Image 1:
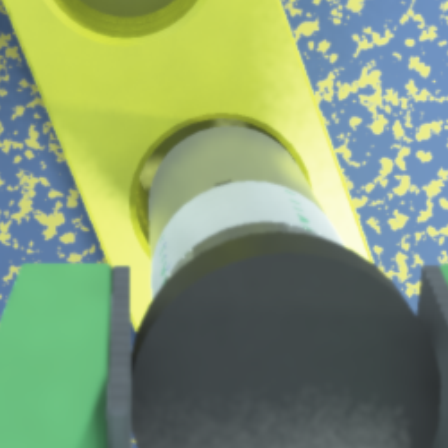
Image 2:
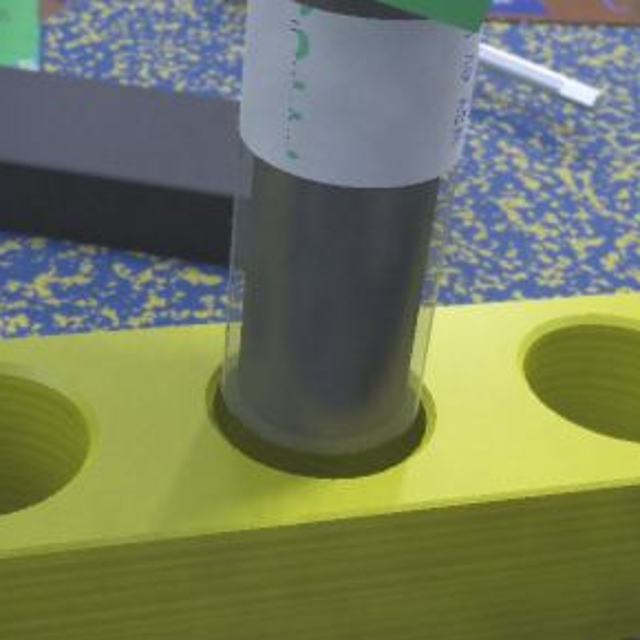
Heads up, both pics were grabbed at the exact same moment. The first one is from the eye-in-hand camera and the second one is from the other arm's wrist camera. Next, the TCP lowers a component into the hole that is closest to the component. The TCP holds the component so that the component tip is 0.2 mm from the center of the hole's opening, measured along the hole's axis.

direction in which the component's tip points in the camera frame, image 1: [0.00, -0.19, 0.98]
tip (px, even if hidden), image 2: [319, 396]
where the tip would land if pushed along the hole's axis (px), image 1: [227, 201]
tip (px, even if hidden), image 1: [227, 202]
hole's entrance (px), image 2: [321, 402]
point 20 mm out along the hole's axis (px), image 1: [230, 238]
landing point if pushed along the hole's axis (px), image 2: [319, 397]
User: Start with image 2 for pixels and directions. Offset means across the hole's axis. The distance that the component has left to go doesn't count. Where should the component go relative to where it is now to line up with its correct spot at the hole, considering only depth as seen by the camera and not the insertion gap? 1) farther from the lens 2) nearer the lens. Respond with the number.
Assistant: 2
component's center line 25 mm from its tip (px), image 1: [240, 246]
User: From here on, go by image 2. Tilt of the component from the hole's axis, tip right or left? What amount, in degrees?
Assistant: 0.1° right
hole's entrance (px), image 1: [221, 203]
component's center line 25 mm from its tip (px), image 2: [339, 233]
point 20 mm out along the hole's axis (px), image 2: [336, 274]
